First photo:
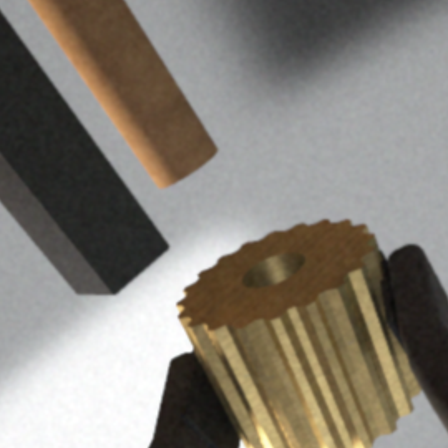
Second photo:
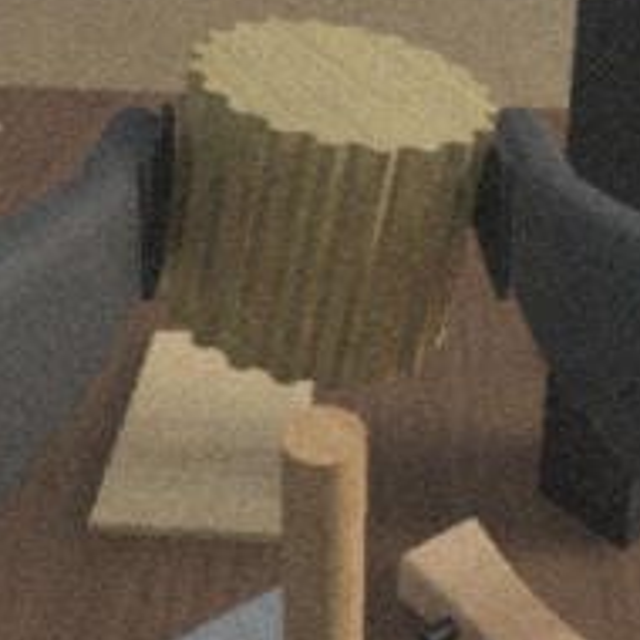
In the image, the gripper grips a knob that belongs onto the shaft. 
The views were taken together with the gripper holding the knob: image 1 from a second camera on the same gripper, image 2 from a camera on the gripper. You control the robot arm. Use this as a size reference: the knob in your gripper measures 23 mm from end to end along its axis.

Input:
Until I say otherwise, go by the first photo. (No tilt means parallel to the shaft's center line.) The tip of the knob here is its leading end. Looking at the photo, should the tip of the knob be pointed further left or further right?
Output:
It should be pointed further left.
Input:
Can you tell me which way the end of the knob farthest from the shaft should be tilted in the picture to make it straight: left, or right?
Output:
Right
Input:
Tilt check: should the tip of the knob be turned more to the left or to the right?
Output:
left
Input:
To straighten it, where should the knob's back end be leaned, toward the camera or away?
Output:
It should be leaned toward the camera.
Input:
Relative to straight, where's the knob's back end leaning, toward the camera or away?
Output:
It's leaning away from the camera.
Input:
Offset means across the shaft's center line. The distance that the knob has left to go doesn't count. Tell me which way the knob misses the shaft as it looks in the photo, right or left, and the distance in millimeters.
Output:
Right, 2.0 millimeters
